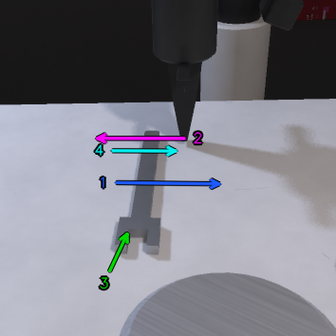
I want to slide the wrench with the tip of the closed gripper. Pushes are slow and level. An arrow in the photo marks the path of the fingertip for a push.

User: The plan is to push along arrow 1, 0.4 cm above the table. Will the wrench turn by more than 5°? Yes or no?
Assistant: Yes
